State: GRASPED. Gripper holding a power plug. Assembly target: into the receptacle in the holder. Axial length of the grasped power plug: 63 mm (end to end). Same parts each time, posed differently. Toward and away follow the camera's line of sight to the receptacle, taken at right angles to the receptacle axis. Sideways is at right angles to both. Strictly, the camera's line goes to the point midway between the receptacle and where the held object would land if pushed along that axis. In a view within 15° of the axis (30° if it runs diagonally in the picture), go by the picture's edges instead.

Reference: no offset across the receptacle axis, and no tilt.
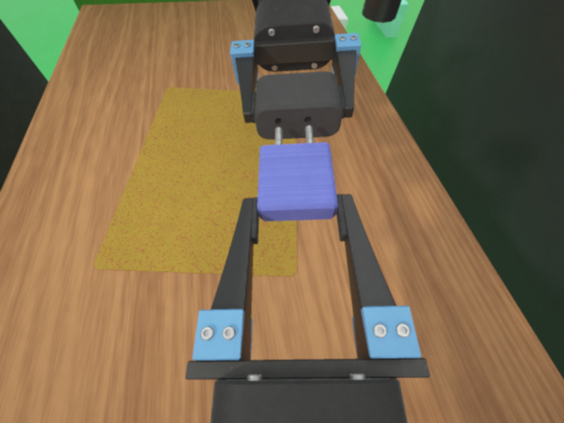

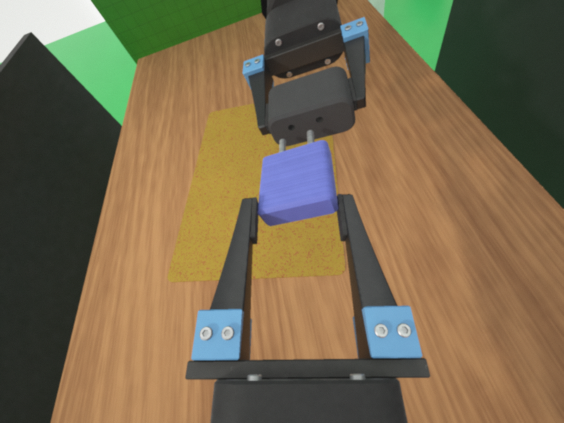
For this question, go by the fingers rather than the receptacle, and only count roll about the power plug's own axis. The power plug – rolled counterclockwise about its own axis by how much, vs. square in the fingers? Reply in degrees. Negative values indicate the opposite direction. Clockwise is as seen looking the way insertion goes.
19

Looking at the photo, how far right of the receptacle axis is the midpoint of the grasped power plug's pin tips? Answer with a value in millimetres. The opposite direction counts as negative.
-6

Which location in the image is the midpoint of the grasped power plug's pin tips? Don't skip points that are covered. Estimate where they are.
(296, 136)

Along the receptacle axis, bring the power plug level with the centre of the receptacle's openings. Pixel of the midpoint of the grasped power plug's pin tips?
(295, 128)

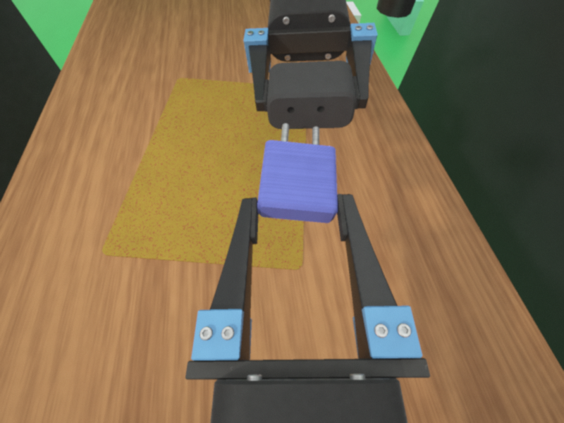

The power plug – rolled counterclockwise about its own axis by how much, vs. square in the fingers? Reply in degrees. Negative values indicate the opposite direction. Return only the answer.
-7

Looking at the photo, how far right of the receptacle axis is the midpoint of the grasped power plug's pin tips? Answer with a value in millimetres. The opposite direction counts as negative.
-3

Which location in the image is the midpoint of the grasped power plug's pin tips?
(300, 127)

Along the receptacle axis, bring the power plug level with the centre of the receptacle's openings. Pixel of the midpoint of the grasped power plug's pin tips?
(300, 114)

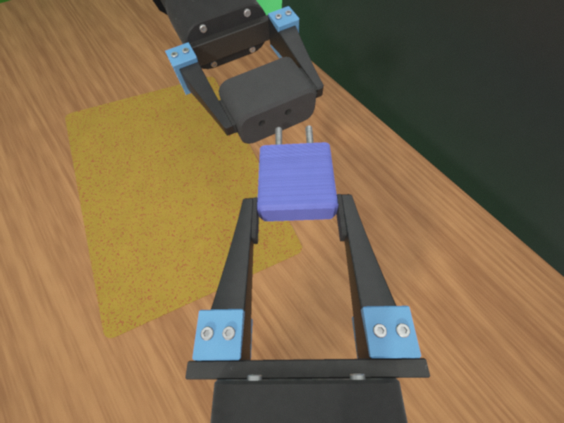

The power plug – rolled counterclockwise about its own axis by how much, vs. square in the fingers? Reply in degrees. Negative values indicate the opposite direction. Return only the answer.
0

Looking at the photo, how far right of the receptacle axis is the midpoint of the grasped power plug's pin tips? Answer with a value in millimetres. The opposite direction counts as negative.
6

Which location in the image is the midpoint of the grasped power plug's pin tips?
(293, 128)

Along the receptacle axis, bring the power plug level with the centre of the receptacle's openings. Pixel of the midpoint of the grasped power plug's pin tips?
(283, 113)
